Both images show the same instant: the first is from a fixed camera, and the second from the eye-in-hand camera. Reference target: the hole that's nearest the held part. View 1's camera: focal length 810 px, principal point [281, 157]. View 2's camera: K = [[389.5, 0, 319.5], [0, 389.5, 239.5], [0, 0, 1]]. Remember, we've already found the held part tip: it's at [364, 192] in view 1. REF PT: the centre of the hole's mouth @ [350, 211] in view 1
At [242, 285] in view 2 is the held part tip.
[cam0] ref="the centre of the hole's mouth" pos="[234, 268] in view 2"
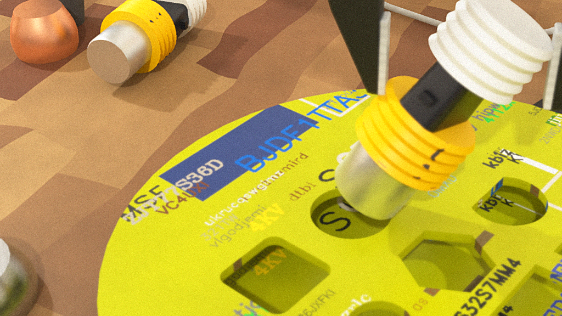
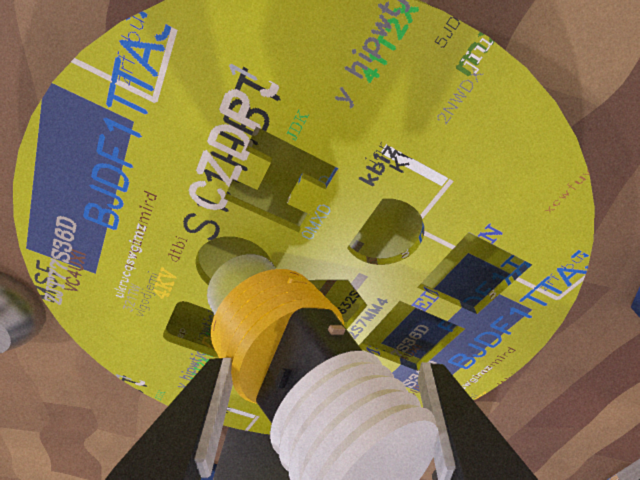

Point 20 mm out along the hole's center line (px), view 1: [351, 161]
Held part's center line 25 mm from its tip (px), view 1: [412, 136]
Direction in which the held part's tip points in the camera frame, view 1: [-0.51, 0.68, 0.52]
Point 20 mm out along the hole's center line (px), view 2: [220, 312]
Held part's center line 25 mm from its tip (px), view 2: [276, 332]
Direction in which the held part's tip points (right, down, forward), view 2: [-0.52, -0.41, 0.75]
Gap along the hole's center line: 8 mm
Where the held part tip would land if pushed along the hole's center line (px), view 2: [247, 268]
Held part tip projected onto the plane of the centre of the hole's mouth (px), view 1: [363, 213]
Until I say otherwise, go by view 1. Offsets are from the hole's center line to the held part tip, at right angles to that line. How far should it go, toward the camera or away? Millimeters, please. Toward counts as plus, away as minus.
-1 mm
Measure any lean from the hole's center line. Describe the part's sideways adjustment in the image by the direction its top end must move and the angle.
Left, 33.4°
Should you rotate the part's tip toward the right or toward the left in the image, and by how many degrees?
Toward the right, 33.4°
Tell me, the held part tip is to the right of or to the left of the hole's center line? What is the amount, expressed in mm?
Right, 4 mm
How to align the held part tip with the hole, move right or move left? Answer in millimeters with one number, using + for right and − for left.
-4
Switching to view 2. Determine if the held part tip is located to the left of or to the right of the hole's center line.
Right
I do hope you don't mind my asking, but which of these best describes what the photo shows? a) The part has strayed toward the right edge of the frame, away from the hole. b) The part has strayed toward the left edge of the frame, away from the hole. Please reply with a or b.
a
